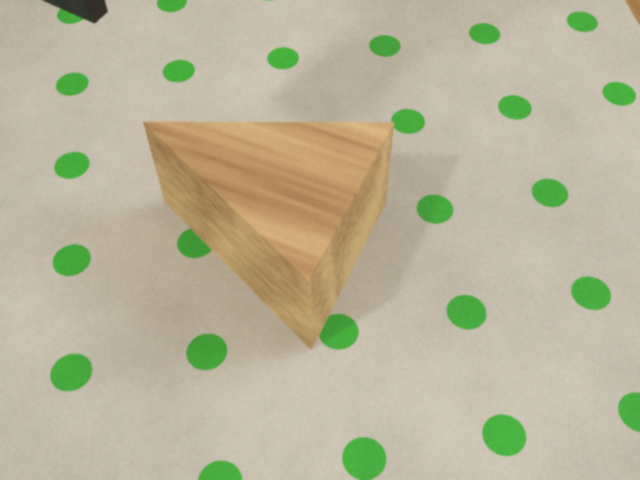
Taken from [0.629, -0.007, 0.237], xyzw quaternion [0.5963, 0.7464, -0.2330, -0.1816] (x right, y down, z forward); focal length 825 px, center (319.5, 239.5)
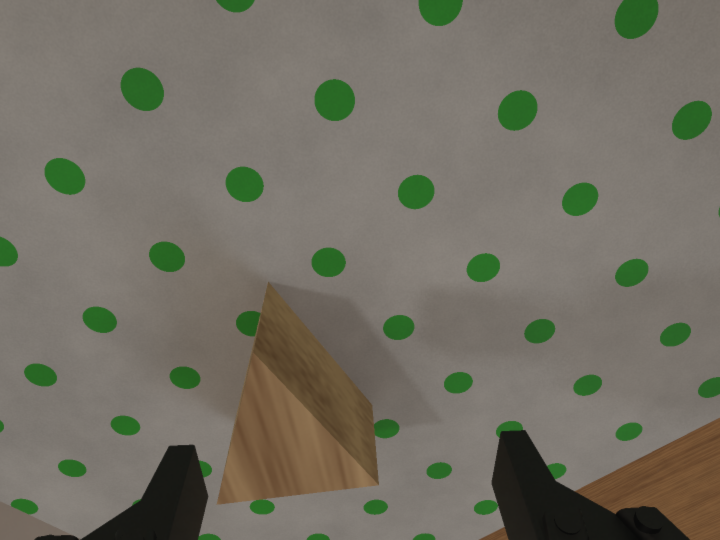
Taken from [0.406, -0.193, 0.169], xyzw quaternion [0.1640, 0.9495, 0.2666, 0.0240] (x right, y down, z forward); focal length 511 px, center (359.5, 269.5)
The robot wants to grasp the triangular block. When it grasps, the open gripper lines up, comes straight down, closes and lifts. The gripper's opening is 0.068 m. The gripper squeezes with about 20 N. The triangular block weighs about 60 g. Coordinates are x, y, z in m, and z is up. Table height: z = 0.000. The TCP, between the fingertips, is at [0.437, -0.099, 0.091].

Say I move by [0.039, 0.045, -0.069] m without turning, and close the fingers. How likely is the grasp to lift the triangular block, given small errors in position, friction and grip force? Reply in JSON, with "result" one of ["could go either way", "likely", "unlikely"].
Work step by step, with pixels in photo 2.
Open fingertips: [206, 416] and [377, 409]
Their height above the table: 0.022 m
Way in: clear.
The fingers overlap it by 0.020 m from their tips.
Width at the pads: 0.051 m
Once gripped, the pads press on it about 25° from head-on.
Weight: about 60 g
Center of mass: [289, 410], 0.002 m horizontally from the middle of where it's gripped
The pads can hold that.
Answer: {"result": "likely"}

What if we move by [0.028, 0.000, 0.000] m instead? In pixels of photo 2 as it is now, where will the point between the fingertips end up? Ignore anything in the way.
[239, 494]

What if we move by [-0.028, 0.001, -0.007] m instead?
[461, 414]

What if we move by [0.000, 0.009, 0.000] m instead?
[362, 487]
